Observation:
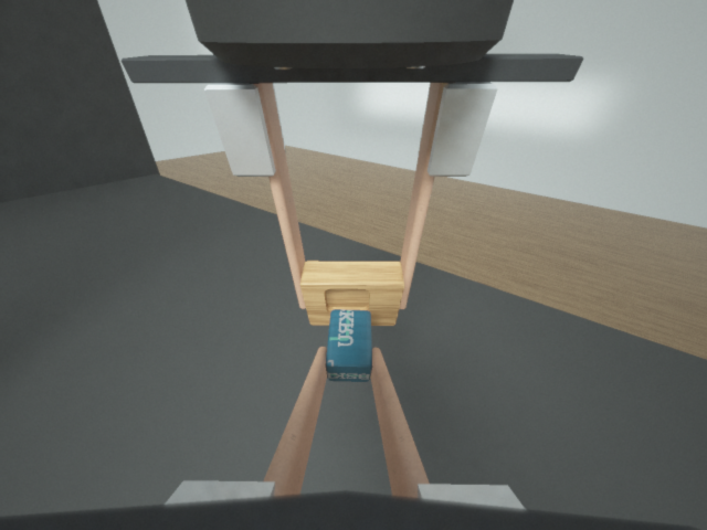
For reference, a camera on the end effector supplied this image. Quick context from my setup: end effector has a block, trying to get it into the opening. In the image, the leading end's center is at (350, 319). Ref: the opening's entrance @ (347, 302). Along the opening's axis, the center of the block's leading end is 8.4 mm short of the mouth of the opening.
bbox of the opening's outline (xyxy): [323, 288, 370, 314]
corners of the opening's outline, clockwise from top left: (323, 288), (370, 289), (368, 314), (327, 313)
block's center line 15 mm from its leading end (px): (349, 345)
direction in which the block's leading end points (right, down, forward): [0.02, -0.73, 0.68]
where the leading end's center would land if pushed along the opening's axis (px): (350, 306)

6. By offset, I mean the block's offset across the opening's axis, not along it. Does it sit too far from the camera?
Yes.

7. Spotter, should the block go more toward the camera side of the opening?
Yes

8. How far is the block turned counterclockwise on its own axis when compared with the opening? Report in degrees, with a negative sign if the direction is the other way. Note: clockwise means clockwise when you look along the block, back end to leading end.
-1.5

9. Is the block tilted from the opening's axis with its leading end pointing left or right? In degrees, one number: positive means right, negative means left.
0.6

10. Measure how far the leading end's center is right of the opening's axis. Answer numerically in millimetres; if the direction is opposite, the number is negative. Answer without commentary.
2.0

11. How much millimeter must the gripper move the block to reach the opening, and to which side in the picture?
2.0 mm to the left
